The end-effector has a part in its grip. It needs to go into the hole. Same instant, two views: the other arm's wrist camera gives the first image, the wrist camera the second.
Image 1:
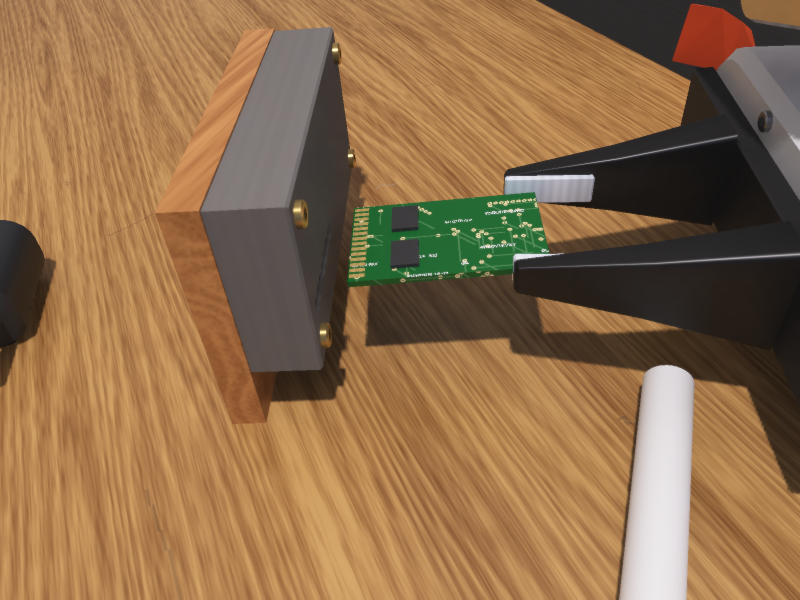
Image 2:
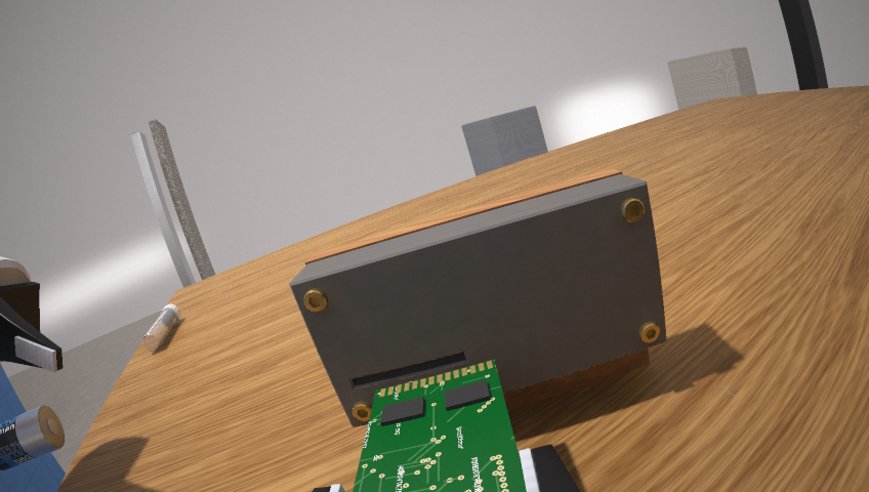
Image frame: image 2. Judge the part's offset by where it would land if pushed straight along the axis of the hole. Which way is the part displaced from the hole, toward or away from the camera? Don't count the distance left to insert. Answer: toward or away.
toward
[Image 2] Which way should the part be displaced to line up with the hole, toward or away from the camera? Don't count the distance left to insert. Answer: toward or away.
away
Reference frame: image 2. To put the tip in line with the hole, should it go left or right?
left
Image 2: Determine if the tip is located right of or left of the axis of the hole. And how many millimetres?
right, 6.8 mm
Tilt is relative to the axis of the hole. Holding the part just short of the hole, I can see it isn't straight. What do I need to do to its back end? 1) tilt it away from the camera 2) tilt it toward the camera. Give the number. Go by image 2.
1
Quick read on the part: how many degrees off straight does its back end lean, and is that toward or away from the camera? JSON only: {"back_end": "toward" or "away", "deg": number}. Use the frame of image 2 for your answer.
{"back_end": "toward", "deg": 2}
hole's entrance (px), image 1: [323, 264]
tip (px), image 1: [351, 245]
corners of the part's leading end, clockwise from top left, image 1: [353, 208], [354, 213], [347, 287], [346, 282]
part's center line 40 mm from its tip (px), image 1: [517, 231]
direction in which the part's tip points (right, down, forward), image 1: [-0.99, 0.08, 0.08]
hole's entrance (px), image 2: [407, 371]
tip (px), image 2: [435, 378]
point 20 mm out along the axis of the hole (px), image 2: [401, 419]
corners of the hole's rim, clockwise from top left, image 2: [351, 380], [464, 353], [466, 360], [354, 387]
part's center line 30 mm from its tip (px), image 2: [434, 459]
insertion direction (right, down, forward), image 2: [0.01, -0.26, 0.97]
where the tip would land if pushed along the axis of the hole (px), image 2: [435, 365]
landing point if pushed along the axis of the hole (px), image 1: [326, 246]
